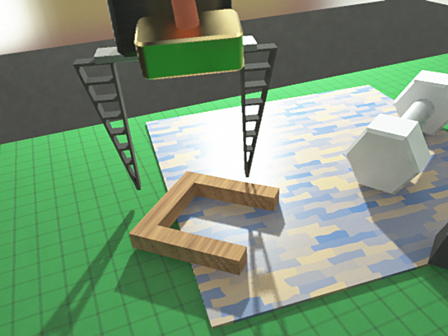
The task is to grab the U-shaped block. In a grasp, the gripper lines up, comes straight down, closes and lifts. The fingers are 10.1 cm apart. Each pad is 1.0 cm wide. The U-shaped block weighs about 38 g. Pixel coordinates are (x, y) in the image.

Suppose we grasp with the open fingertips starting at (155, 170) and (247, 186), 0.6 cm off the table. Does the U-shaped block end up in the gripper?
No.
